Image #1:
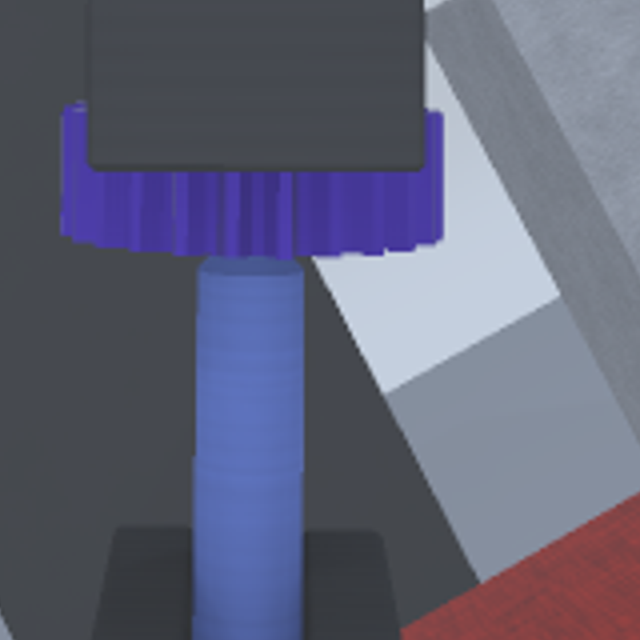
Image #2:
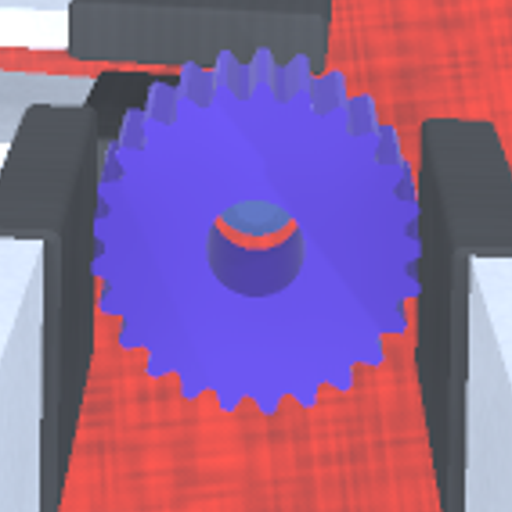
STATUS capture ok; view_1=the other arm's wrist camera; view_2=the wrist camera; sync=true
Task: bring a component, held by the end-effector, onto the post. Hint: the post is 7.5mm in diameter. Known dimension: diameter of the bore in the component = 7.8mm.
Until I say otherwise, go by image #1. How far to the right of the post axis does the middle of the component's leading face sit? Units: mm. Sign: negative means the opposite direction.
-0.1
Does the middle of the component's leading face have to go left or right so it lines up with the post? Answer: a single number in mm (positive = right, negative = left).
0.1
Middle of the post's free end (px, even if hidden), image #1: (251, 242)
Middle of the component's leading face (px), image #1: (250, 233)
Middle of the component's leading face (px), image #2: (256, 203)
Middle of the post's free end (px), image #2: (256, 201)
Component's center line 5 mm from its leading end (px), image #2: (255, 229)
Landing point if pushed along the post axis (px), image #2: (256, 200)
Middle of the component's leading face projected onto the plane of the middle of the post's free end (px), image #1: (250, 242)
